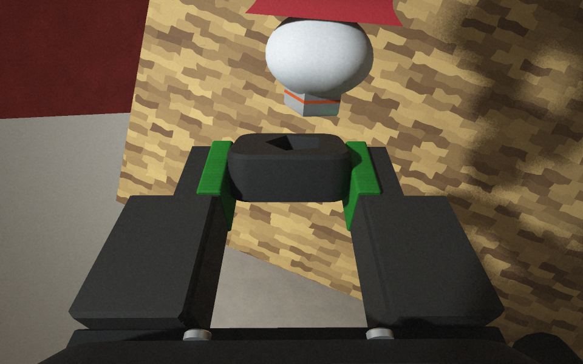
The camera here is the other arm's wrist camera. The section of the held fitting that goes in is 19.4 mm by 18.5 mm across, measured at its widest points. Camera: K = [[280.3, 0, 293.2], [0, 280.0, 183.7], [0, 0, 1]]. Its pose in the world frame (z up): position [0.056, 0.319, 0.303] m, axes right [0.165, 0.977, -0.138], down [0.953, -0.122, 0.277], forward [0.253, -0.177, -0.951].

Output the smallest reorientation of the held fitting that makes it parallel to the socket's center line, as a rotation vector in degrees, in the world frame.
[-2, -12, 5]
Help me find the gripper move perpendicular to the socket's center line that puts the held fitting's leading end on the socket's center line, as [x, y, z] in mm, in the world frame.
[-1.0, -5.7, 1.0]
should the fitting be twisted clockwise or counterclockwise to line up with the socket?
counterclockwise
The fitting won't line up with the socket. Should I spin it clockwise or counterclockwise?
Spin it 5° counterclockwise.
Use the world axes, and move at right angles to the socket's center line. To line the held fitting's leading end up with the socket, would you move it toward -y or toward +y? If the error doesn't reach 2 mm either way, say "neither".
-y
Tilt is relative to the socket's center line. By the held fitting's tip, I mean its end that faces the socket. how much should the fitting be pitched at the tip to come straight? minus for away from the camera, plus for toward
+12°
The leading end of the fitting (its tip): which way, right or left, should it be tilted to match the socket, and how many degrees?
Right, 4°
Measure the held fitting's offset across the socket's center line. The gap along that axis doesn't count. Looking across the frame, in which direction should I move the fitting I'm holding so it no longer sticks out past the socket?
To the left.
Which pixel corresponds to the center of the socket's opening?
[295, 142]
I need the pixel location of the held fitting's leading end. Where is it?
[313, 107]
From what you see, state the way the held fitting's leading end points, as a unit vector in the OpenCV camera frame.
[-0.07, 0.81, 0.58]
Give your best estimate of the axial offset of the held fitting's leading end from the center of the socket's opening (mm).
12 mm
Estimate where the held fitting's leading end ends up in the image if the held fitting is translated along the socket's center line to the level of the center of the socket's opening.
[312, 142]
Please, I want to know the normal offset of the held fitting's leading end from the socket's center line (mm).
6 mm
